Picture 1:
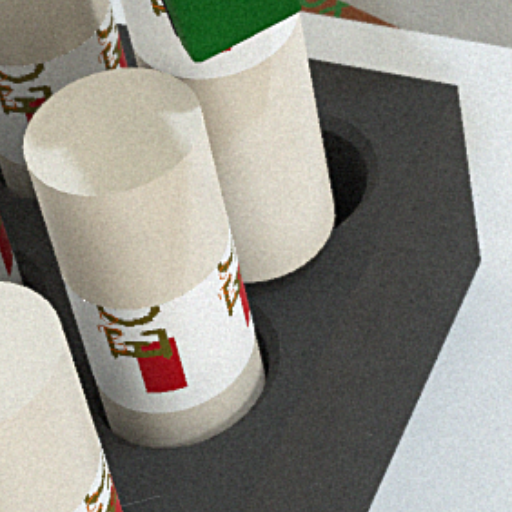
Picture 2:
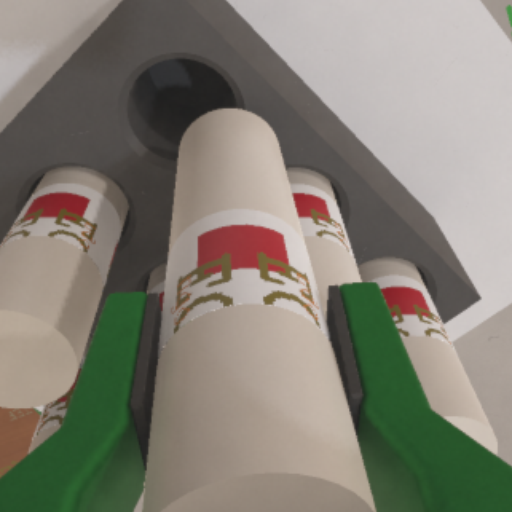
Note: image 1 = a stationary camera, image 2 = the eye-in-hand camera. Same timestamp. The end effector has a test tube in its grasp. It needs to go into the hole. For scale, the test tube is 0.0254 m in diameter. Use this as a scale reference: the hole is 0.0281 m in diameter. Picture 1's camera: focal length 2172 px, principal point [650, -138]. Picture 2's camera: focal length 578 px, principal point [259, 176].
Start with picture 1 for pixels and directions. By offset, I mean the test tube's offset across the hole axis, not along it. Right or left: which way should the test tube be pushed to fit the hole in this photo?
It should be pushed to the right.
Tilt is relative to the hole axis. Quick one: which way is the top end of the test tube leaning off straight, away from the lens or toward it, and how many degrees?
Toward the lens, 2.2°
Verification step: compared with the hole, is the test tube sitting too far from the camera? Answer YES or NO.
NO
